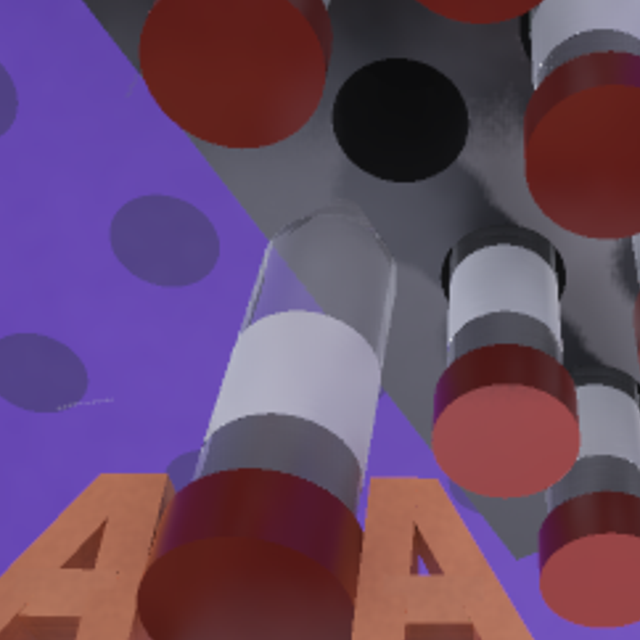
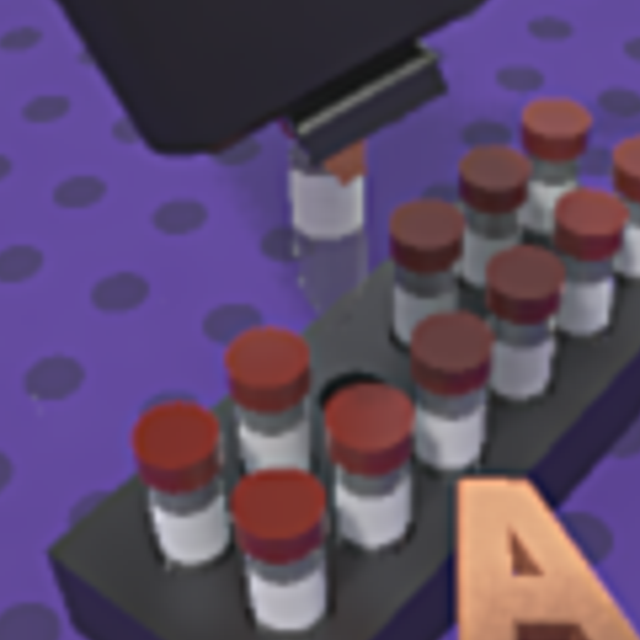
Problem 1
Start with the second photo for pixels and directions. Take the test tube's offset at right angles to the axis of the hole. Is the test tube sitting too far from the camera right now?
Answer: Yes
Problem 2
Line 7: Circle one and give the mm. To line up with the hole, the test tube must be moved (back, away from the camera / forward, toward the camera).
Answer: Forward, toward the camera, 4 mm
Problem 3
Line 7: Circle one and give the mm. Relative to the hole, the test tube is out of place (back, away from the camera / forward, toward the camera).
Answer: Back, away from the camera, 4 mm
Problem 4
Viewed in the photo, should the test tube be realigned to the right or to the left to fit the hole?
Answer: Right
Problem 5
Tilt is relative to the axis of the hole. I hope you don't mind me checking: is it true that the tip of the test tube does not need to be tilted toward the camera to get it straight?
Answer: Yes
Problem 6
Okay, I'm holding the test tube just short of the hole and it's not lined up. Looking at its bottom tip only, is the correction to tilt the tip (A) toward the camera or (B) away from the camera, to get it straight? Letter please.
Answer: B
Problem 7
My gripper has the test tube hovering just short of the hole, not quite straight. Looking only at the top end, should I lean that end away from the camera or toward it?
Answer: Toward the camera.
